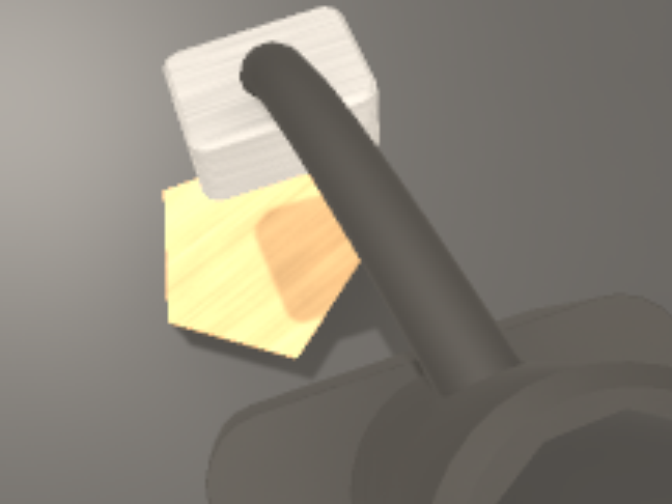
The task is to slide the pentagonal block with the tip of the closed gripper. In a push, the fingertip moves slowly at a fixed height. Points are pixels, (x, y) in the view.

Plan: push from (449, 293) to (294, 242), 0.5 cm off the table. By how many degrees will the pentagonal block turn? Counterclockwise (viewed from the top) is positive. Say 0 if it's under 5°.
14
